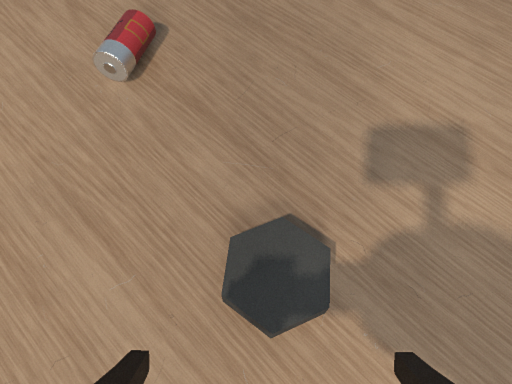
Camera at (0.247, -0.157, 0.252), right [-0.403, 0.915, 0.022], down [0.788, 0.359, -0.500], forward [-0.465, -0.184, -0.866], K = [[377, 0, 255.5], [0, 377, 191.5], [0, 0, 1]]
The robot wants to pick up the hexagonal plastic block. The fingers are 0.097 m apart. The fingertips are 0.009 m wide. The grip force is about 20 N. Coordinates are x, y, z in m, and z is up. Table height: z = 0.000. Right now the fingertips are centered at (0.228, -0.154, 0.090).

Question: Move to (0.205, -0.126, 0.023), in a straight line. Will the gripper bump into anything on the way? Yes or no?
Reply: No

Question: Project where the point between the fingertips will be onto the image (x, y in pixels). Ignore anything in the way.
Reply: (326, 356)

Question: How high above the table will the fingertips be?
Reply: 0.023 m
